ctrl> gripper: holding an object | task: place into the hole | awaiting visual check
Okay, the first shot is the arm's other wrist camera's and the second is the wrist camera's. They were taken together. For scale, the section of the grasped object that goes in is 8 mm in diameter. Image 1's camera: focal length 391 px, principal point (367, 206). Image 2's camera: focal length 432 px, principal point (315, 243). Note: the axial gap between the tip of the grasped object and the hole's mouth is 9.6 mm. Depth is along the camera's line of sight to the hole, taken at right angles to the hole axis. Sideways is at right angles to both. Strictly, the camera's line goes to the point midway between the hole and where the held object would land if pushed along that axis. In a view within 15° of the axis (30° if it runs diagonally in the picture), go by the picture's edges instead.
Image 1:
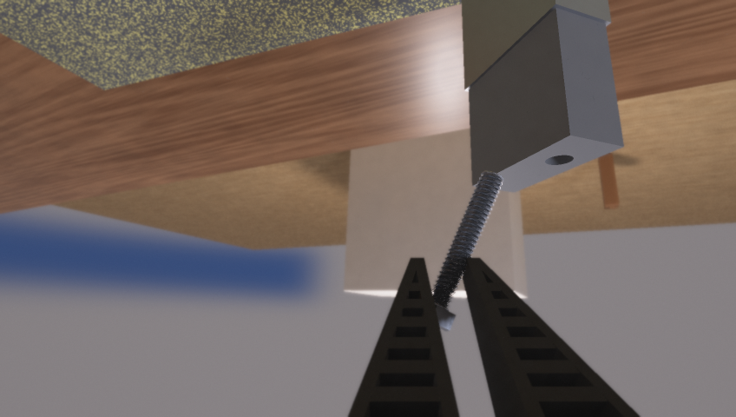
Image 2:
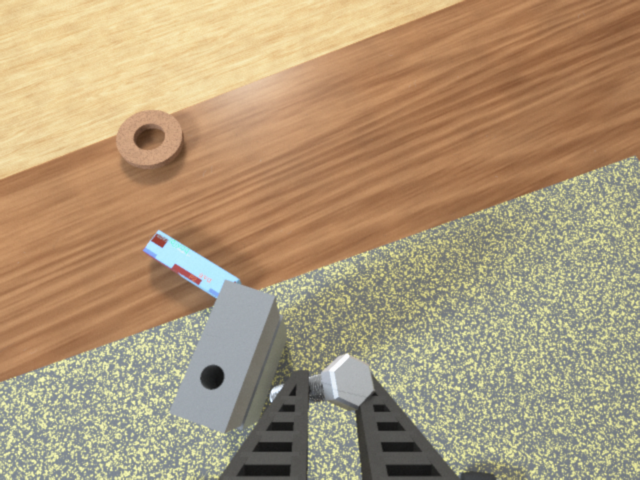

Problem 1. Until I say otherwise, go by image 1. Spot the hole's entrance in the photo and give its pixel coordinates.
(559, 160)
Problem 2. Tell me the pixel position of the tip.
(493, 175)
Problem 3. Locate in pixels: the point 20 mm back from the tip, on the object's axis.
(470, 228)
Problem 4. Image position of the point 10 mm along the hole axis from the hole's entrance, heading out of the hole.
(561, 186)
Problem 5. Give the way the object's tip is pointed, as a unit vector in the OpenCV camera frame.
[0.43, -0.88, 0.18]
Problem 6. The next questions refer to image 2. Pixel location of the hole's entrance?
(212, 377)
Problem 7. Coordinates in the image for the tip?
(279, 396)
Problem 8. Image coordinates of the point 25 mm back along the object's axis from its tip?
(308, 390)
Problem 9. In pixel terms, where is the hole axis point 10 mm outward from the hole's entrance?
(207, 375)
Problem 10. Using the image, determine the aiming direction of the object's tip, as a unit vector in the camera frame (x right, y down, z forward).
[-0.43, 0.37, 0.82]
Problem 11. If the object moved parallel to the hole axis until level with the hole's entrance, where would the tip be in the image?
(280, 396)
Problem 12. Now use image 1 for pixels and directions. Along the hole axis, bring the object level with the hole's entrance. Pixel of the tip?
(491, 149)
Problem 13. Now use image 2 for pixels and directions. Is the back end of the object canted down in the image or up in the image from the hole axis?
Up
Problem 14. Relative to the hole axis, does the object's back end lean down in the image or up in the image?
Up
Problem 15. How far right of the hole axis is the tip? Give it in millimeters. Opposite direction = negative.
+26.7
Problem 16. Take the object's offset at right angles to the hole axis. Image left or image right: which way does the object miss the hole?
Image right
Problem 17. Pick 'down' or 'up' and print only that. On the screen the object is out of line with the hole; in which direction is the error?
down
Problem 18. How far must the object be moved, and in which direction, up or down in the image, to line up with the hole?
7.2 mm up
